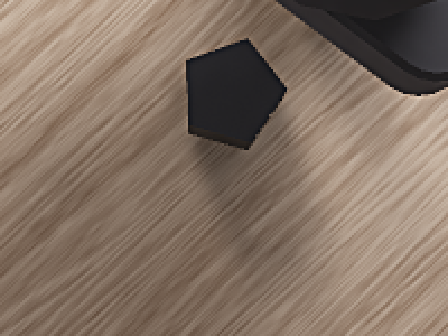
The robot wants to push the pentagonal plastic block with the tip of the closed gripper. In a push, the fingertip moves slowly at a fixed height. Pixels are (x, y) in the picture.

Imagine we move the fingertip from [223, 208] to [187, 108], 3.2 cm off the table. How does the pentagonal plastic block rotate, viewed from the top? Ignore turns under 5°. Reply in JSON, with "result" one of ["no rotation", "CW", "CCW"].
{"result": "CW"}
